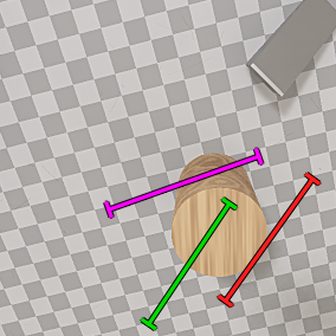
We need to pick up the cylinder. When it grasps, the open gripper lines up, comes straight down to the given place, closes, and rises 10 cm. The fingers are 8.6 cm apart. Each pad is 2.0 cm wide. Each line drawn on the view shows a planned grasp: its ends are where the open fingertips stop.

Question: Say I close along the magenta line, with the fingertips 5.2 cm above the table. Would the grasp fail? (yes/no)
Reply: yes
